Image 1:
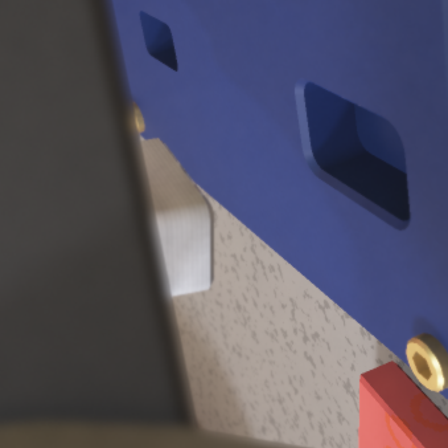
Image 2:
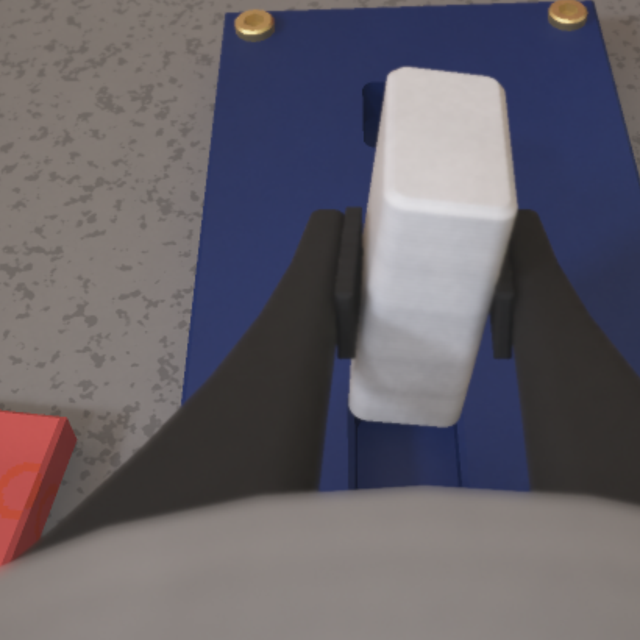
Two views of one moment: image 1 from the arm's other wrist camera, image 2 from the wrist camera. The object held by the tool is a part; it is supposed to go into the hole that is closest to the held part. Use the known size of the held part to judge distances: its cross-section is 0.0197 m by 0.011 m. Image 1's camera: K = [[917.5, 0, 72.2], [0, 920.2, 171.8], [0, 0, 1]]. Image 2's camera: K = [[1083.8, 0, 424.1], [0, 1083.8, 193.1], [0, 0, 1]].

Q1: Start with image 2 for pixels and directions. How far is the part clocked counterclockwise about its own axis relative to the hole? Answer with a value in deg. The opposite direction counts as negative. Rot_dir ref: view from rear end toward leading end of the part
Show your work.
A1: Across its leading end, its midline runs from (358, 346) to (449, 354)
Matched to the hole, that would run from (358, 348) to (449, 352)
So it's rolled about 3° clockwise
So: -3
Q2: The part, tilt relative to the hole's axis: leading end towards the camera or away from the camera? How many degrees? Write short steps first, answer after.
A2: If it were straight, the part would be seen about 34° from end-on
It's seen about 41° from end-on
Its rear end leans 41 - 34 = 7° away from the camera, so its leading end points towards the camera
So: 7 degrees towards
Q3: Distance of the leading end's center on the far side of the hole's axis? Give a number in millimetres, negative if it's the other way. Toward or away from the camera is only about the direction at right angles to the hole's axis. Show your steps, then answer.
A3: Image 2: leading end at (404, 350), hole at (407, 455)
Image 1: leading end at (187, 208), hole at (348, 150)
Let g be the gap along the axis, d the offset away from image 2's camera, and s the offset to the right in image 2
s ≈ 0.0 mm
In image 2 it looks 10.6 mm out along the axis: 0.49 g + 0.87 d = 10.6
In image 1 it looks 18.9 mm out along the axis: 0.89 g + 0.38 d - 0.23 s = 18.9
Solving: g = 21.1 mm, d = 0.3 mm
So: 0.3
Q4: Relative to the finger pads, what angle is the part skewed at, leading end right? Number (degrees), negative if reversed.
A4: -9
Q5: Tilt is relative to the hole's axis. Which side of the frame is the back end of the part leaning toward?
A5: Right
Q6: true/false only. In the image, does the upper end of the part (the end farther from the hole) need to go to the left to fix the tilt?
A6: true
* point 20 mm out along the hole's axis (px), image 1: (196, 207)
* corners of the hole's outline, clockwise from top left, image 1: (295, 79), (398, 131), (407, 230), (307, 166)
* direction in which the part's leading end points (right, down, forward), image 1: [0.98, -0.15, 0.16]
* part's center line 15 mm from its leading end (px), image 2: (425, 247)
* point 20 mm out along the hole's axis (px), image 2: (405, 359)
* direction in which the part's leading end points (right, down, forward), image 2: [-0.15, 0.75, 0.65]
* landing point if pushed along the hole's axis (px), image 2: (406, 451)
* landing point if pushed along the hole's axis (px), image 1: (345, 149)
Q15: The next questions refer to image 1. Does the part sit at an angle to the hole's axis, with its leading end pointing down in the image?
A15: yes
